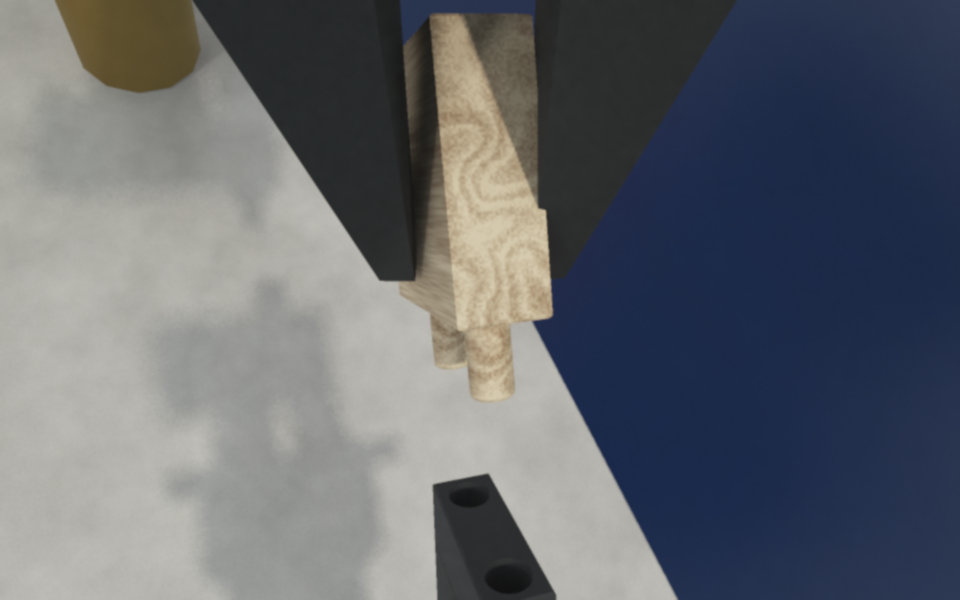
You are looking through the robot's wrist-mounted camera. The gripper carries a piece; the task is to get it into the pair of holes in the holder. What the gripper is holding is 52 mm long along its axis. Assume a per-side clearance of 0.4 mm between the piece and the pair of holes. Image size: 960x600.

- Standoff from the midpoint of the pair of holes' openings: 26 mm
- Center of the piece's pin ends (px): (471, 379)

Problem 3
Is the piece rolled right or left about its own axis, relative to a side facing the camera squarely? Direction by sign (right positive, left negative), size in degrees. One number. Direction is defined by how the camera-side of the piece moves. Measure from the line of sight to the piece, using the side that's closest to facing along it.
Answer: 16.0
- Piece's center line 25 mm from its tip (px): (458, 226)
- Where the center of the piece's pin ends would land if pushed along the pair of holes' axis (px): (473, 511)
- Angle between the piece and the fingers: 37.5 deg
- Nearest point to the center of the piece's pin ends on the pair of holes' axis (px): (486, 394)
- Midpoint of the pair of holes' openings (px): (487, 531)

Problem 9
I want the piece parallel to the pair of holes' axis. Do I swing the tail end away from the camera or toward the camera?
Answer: Toward

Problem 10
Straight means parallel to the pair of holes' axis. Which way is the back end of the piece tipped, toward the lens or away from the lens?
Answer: Away from the lens
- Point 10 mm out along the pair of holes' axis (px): (486, 481)
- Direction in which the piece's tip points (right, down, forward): [0.08, 0.99, 0.15]

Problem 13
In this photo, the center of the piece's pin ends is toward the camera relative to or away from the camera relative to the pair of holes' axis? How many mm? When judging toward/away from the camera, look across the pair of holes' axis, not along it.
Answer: 5 mm away

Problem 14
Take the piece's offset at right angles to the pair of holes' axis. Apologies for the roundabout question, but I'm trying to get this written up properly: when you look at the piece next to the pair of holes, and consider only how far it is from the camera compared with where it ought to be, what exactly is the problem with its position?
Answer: It's too far from the camera

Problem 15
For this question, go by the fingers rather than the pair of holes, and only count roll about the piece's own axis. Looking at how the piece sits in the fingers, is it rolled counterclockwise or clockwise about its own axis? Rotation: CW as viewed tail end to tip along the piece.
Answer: Counterclockwise

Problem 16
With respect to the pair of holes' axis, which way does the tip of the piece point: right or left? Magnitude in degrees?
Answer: 4.0 deg right

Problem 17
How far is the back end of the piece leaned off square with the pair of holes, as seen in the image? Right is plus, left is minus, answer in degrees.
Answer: -4.0°
